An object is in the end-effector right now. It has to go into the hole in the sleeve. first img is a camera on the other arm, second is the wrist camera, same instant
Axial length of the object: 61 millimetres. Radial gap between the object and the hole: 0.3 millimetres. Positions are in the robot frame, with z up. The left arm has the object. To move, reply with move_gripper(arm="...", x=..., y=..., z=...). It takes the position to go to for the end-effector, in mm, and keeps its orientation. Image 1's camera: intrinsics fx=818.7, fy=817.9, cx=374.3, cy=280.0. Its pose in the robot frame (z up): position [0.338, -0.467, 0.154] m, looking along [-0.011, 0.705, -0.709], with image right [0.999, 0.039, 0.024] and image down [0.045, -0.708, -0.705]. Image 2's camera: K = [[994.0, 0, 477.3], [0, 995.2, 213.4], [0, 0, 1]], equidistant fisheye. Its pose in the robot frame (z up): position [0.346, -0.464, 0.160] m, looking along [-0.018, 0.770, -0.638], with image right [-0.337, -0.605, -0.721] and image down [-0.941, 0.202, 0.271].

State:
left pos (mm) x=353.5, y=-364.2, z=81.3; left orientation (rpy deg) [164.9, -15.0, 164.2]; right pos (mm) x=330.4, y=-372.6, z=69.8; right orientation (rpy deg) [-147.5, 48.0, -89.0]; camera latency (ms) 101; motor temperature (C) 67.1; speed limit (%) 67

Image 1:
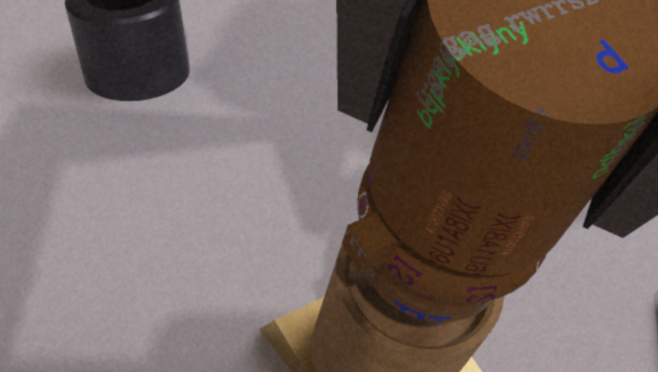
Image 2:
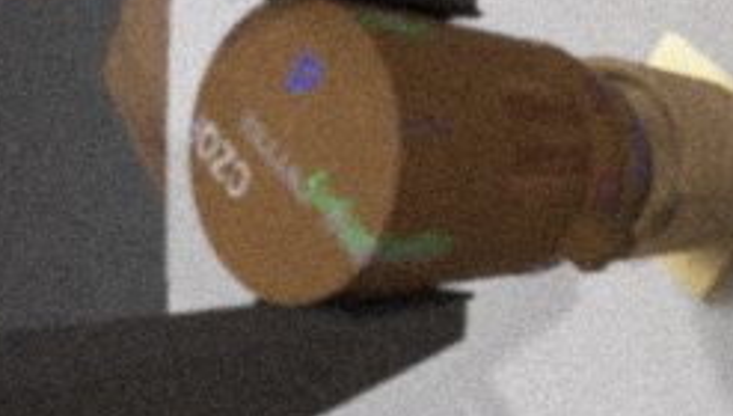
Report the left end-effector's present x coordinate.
353.5 mm
